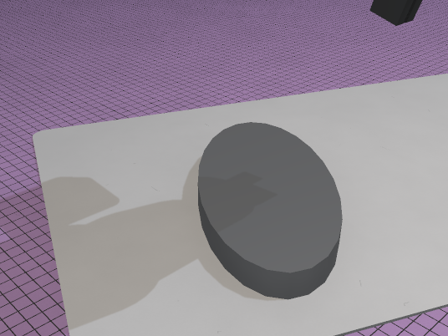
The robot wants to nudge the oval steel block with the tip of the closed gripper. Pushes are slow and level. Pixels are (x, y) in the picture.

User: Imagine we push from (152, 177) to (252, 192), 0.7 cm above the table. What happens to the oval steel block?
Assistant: It slides along with almost no turn.
